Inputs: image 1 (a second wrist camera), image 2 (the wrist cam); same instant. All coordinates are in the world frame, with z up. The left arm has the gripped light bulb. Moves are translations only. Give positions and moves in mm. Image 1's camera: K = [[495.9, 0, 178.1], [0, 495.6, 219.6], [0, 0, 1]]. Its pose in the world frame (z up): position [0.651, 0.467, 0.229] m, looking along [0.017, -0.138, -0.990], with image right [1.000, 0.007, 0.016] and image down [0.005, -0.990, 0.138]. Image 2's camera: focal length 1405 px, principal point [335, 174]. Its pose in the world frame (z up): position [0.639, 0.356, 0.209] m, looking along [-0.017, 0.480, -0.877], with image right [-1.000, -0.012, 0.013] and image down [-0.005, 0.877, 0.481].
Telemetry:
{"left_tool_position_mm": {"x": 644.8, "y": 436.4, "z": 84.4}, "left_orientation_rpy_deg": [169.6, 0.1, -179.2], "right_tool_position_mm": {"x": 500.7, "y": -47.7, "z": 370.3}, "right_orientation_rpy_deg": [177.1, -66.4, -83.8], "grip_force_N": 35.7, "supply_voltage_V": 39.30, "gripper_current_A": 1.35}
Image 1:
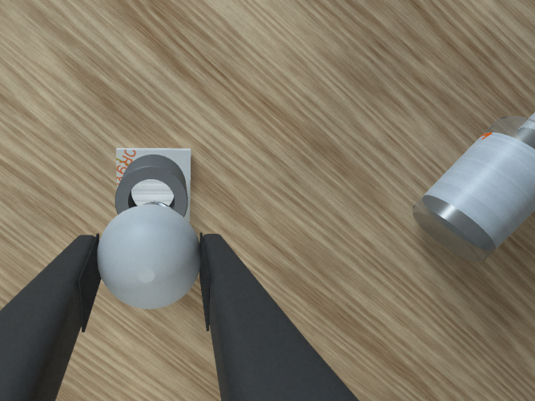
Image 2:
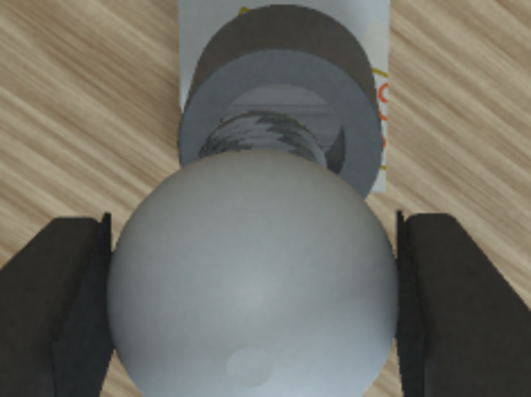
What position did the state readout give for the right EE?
{"x": 500.7, "y": -47.7, "z": 370.3}
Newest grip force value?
35.7 N
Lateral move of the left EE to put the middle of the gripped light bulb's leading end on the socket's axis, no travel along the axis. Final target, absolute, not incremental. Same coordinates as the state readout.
{"x": 642.8, "y": 439.4, "z": 84.9}
